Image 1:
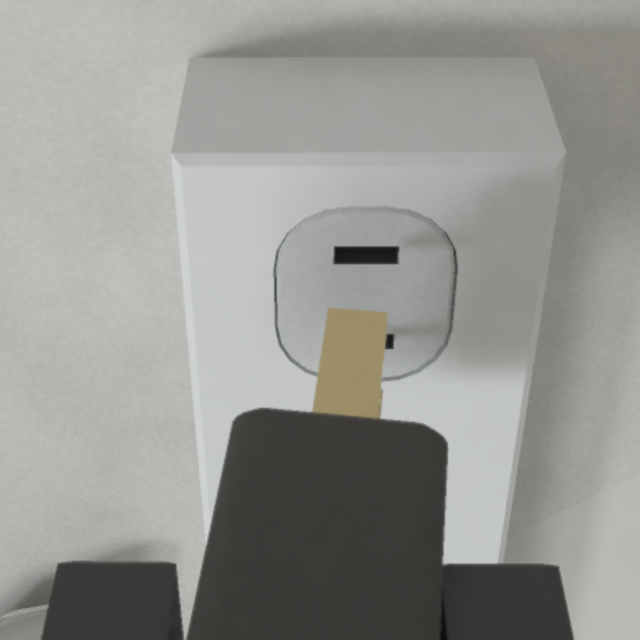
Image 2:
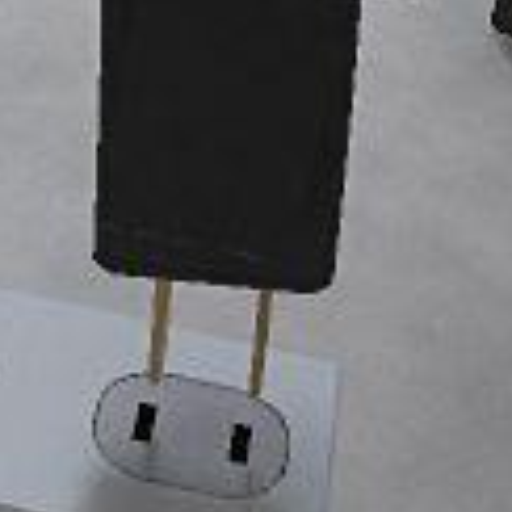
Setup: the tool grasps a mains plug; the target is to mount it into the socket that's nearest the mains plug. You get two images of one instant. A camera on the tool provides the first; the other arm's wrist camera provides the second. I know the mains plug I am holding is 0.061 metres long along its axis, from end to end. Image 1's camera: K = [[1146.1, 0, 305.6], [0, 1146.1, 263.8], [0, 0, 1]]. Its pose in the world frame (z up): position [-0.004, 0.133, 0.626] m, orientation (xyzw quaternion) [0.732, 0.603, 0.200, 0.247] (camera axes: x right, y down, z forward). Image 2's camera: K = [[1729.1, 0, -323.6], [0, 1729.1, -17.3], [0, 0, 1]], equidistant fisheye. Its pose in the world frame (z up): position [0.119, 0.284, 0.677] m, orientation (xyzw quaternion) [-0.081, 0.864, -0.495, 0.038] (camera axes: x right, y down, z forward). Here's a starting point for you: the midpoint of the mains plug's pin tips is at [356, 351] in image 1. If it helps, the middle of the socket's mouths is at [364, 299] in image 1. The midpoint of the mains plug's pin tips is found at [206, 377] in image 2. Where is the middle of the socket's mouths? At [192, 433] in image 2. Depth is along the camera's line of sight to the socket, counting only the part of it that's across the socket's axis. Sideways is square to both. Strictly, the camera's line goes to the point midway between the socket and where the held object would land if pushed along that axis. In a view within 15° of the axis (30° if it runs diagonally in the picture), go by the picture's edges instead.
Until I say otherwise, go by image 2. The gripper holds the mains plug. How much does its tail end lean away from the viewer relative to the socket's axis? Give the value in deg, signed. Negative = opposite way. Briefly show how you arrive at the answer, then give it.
If it were straight, the mains plug would be seen about 49° from end-on
It's seen about 56° from end-on
Its tail end leans 56 - 49 = 7° away from the viewer, so its leading end points toward the viewer
Answer: +7
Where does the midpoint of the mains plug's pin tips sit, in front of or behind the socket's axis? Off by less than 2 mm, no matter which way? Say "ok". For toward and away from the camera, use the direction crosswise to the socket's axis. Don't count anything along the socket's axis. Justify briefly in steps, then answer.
Image 2: leading end at [206, 377], socket at [192, 433]
Image 1: leading end at [356, 351], socket at [364, 299]
Let g be the gap along the axis, d the offset away from image 2's camera, and s the offset to the right in image 2
s ≈ -0.2 mm
In image 2 it looks 7.3 mm out along the axis: 0.73 g + 0.68 d = 7.3
In image 1 it looks -1.2 mm across the axis (right is positive): -0.99 d + 0.13 s = -1.2
Solving: g = 8.9 mm, d = 1.2 mm
Answer: ok
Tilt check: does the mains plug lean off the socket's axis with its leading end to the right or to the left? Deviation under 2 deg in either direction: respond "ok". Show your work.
Leading end at [206, 377]
10 mm back along its center line: [212, 309]
If it were straight, that would be at [223, 317]
The difference has a component of 11.7 px to the left
At about 8.07 px/mm, that's 11.7 / 8.07 = 1.4 mm
Its tail end leans asin(1.4 / 10) = 8° that way, so its leading end points to the right
Answer: Right
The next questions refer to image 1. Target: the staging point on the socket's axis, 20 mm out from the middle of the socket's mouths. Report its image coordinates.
[371, 423]
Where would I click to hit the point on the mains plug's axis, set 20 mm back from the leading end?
[337, 508]
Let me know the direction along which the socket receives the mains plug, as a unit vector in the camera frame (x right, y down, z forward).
[0.01, -0.60, 0.80]
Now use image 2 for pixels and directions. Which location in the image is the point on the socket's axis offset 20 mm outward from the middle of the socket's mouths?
[225, 316]
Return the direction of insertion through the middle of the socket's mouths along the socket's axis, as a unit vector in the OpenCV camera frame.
[-0.02, 0.86, 0.51]
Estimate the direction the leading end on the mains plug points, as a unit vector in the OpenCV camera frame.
[0.07, 0.93, 0.36]
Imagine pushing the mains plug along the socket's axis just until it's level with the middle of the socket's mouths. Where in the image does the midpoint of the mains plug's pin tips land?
[192, 427]
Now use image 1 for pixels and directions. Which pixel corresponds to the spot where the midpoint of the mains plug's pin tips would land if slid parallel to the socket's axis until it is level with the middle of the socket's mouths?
[354, 300]
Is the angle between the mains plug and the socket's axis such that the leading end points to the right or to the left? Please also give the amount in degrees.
7 deg right
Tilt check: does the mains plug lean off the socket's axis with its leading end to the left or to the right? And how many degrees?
7 deg right
